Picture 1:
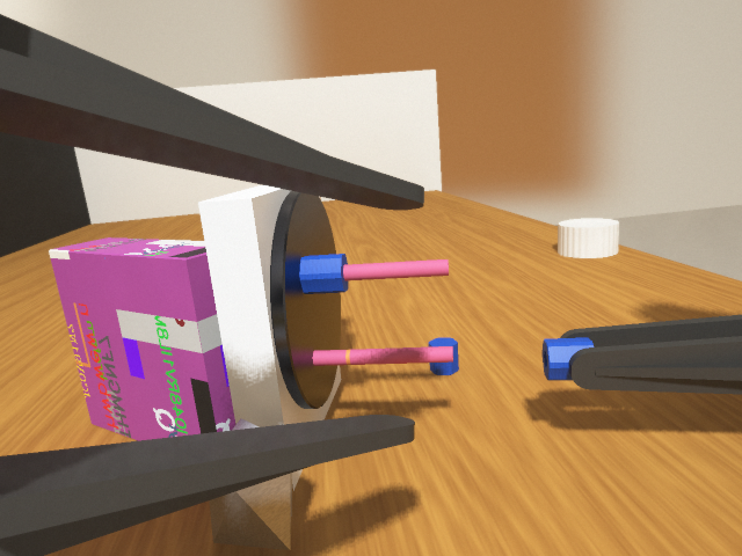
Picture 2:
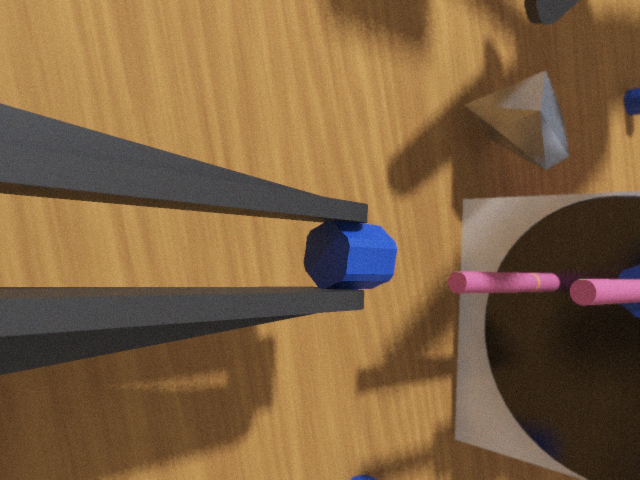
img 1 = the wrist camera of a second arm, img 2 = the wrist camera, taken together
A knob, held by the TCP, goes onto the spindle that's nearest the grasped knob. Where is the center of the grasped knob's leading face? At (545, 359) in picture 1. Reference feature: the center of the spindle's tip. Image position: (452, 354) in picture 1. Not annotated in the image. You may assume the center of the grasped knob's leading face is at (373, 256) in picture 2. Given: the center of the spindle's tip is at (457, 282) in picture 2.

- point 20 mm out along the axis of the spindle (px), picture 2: (411, 282)
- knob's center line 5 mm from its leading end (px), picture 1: (559, 359)
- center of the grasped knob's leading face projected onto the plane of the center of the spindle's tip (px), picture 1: (453, 362)
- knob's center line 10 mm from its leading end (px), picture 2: (344, 255)
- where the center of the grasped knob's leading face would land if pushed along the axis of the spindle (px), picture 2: (455, 260)
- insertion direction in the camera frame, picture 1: [-0.99, 0.05, 0.14]
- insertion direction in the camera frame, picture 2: [0.74, 0.06, 0.67]
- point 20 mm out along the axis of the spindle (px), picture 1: (505, 352)
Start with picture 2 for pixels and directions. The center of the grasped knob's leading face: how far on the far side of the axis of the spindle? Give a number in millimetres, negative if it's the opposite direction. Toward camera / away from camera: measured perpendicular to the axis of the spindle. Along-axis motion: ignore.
0.6
